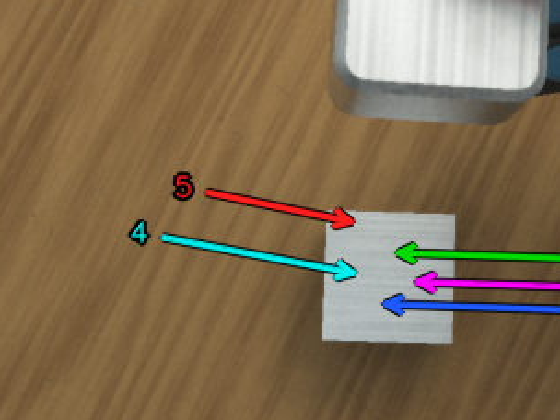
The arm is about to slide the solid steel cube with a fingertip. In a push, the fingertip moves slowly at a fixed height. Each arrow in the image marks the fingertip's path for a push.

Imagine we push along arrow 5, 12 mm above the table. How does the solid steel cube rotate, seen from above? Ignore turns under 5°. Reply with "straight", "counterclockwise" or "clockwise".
clockwise
